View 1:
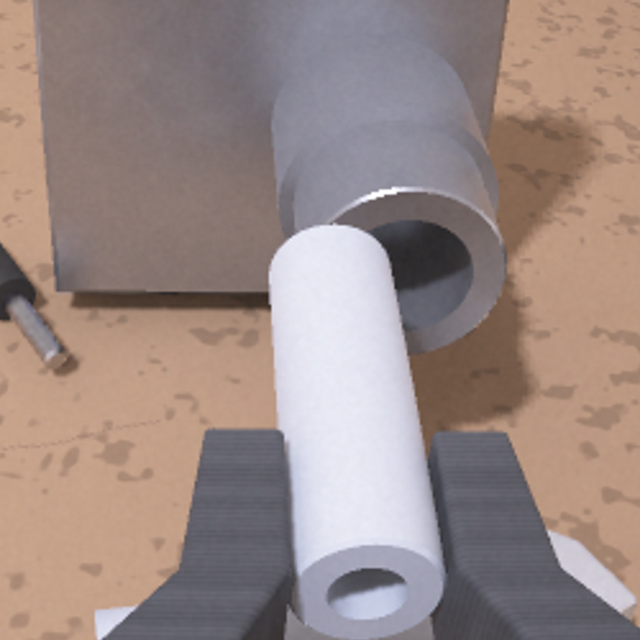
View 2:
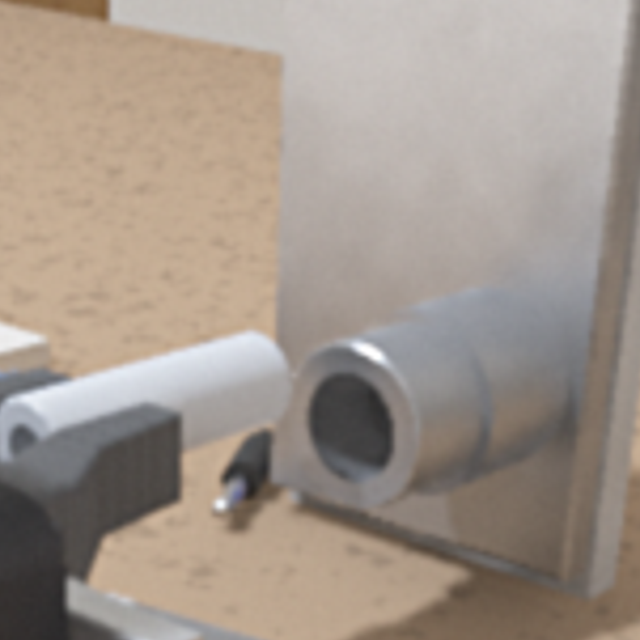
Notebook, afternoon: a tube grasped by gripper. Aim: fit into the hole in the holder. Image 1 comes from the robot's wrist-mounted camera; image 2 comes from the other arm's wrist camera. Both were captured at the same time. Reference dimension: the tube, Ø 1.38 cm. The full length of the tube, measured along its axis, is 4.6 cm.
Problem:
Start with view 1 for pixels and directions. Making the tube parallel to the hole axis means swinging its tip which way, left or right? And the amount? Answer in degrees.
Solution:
0°
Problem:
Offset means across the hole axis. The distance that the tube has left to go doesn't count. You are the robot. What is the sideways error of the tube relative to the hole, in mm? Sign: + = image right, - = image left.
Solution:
-9 mm
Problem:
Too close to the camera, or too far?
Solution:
Too close.
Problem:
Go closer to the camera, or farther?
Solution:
Farther.
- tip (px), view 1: [330, 275]
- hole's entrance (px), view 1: [405, 277]
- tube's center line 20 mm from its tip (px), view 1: [344, 394]
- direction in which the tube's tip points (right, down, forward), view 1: [0.02, -0.66, 0.75]
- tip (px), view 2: [256, 379]
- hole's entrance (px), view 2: [350, 428]
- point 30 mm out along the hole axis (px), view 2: [216, 476]
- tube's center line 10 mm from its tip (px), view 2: [211, 393]
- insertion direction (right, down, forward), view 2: [0.65, -0.34, 0.68]
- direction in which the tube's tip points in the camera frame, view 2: [0.65, -0.34, 0.68]
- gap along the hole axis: 10 mm
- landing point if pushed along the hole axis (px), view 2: [298, 366]
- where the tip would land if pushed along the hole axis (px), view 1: [323, 226]
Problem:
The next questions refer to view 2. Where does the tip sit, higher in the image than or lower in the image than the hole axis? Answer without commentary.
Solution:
higher
